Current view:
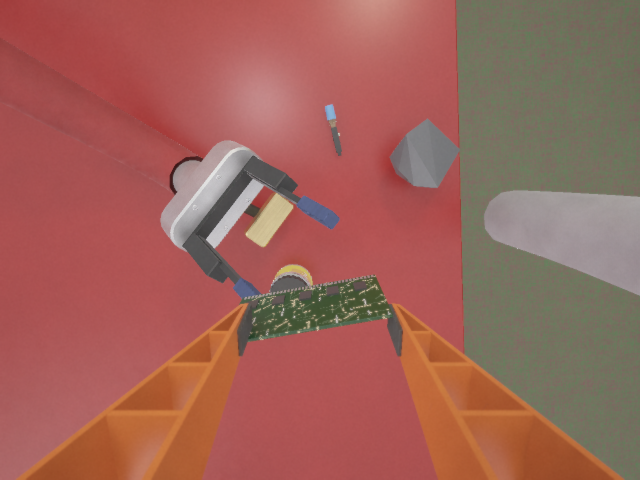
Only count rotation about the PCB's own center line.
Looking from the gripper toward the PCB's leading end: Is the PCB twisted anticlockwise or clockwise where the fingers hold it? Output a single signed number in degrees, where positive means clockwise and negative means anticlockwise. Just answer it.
-11

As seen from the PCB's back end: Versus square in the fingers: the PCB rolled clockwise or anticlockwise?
Anticlockwise

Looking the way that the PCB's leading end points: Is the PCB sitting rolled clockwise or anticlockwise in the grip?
Anticlockwise

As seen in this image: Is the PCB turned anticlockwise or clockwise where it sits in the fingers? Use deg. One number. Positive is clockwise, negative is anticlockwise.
-11
